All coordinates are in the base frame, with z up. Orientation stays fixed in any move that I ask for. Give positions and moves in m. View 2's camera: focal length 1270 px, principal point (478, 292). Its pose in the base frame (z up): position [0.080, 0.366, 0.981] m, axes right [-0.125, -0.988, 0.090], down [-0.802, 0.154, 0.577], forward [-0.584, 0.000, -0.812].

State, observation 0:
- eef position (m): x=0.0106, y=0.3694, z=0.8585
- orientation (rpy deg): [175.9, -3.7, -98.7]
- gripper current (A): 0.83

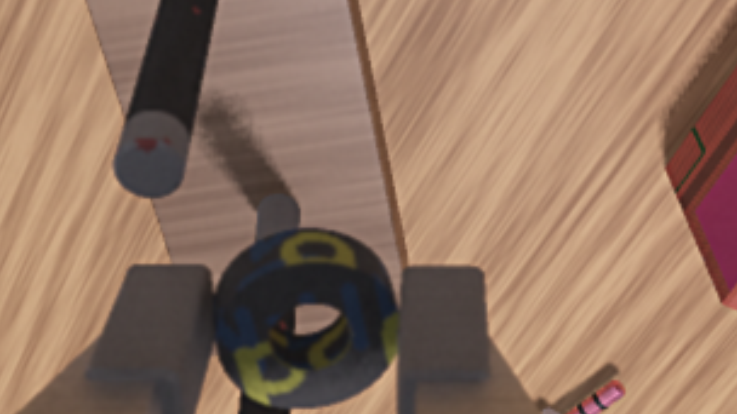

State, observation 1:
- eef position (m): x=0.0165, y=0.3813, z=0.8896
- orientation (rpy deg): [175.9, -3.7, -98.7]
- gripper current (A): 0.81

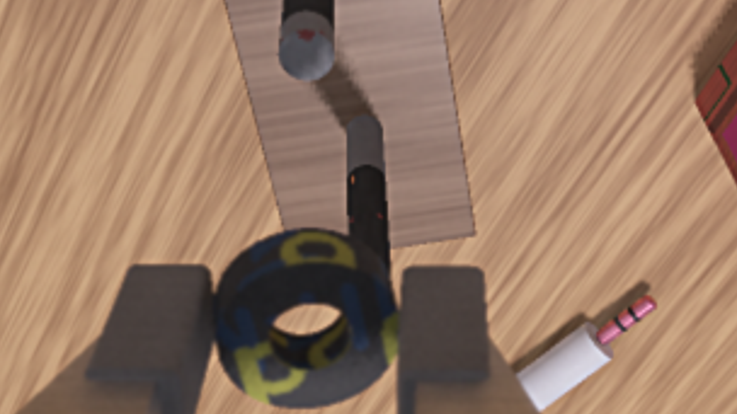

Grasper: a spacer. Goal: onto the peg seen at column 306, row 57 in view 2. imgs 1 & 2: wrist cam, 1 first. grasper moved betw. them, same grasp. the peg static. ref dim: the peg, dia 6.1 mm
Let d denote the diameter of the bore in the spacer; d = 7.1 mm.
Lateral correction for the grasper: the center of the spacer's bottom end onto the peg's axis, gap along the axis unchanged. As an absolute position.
x=0.0234, y=0.3804, z=0.8896
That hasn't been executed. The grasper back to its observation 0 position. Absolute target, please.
x=0.0106, y=0.3694, z=0.8585
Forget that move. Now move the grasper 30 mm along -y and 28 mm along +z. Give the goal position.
x=0.0165, y=0.3513, z=0.9176
